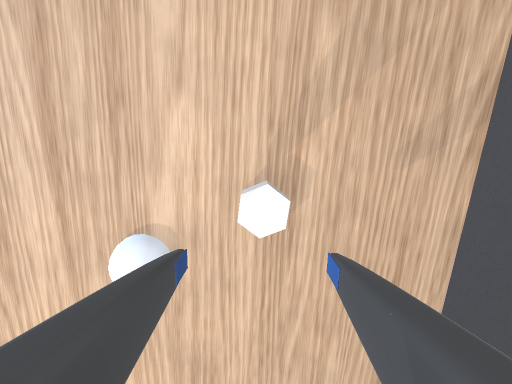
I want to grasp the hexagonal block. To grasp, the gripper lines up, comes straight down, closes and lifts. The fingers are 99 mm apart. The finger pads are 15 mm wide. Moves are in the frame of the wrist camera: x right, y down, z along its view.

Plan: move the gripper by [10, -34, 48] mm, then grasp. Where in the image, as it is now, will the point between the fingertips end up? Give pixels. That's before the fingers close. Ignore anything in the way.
[267, 207]

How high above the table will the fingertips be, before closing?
10 mm

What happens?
It's held firmly, and lifts cleanly.
